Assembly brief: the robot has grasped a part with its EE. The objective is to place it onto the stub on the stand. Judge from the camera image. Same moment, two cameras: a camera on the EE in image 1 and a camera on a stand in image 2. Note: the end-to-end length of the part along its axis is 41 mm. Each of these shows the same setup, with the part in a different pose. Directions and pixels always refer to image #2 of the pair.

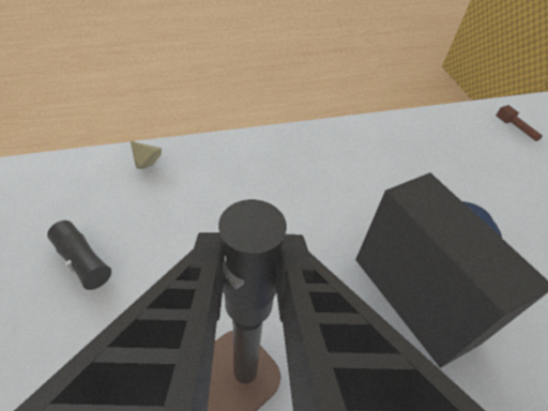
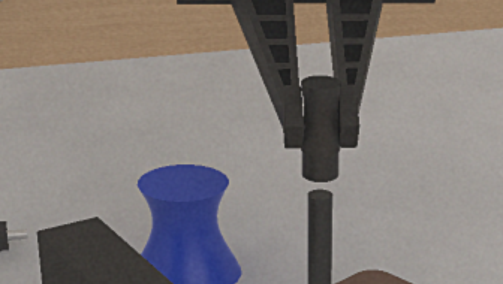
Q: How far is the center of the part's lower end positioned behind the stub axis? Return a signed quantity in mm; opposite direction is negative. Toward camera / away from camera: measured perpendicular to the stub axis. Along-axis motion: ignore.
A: 0.0
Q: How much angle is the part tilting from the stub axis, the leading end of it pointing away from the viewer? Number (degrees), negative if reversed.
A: 0
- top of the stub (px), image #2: (320, 194)
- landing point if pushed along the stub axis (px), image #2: (320, 194)

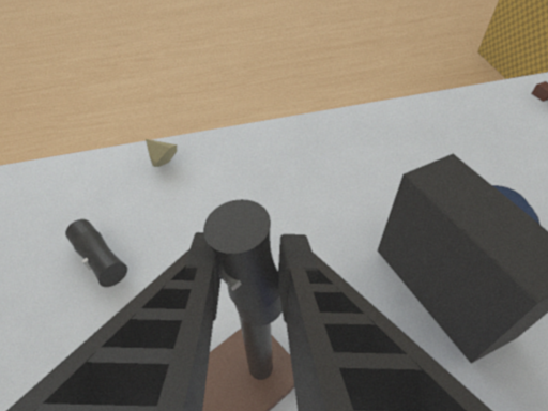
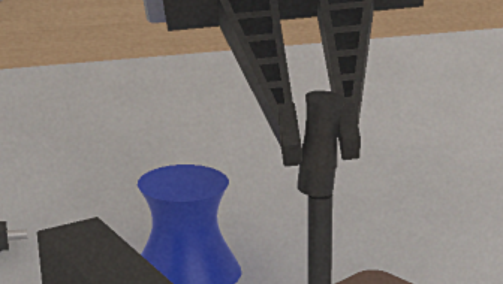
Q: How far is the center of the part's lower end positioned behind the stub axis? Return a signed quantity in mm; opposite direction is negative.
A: -0.2
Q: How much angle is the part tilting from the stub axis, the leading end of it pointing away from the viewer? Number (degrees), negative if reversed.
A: 0
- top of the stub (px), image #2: (320, 194)
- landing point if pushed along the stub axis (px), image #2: (315, 194)

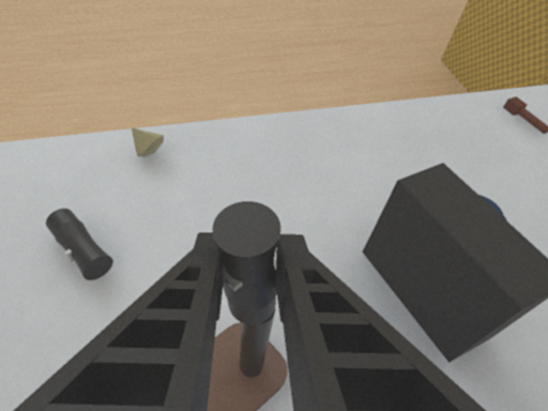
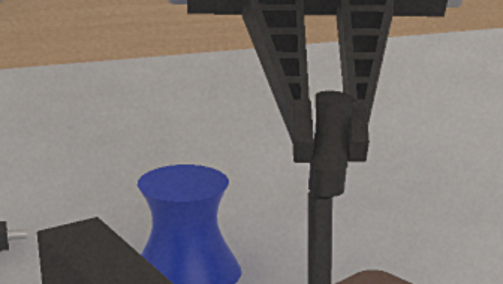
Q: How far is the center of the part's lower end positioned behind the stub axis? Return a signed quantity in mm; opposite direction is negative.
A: -0.6
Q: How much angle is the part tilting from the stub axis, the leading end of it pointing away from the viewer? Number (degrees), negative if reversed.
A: -1
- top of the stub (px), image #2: (320, 194)
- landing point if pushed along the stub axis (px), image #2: (326, 195)
